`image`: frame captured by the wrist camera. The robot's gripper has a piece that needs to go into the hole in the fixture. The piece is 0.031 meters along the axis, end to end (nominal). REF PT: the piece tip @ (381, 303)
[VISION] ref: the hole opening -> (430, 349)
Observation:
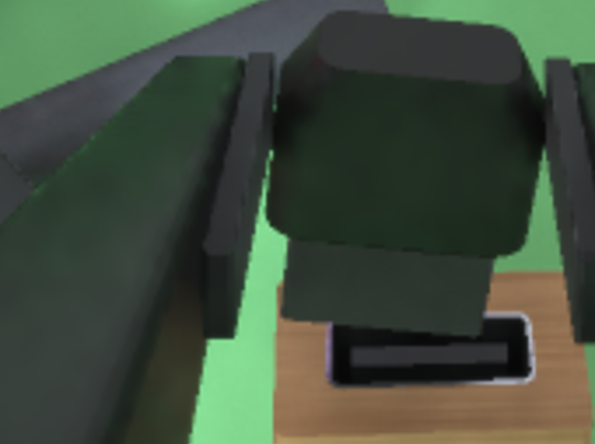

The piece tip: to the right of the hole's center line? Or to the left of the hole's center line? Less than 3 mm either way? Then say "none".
Left
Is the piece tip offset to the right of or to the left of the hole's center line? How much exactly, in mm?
Left, 4.9 mm
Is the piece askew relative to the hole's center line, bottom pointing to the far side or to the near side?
Near side
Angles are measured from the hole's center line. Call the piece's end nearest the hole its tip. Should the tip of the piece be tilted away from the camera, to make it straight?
Yes
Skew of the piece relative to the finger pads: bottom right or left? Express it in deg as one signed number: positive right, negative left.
-6
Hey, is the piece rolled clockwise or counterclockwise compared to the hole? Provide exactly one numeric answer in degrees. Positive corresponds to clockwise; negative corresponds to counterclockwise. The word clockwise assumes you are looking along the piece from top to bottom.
3
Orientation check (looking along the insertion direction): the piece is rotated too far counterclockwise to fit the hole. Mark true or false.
False
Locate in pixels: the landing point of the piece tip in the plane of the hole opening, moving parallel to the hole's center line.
(381, 354)
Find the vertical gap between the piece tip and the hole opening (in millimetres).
8.0 mm
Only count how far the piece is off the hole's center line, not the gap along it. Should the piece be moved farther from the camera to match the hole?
Yes
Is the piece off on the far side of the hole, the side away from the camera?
No
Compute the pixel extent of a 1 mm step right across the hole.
10.0
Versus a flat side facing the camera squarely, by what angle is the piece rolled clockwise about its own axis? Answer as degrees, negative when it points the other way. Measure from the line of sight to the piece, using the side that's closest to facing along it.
-5
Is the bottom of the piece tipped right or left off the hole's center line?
Left
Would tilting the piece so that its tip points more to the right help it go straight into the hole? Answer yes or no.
yes
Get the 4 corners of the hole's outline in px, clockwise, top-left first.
(331, 321), (525, 315), (532, 379), (331, 385)
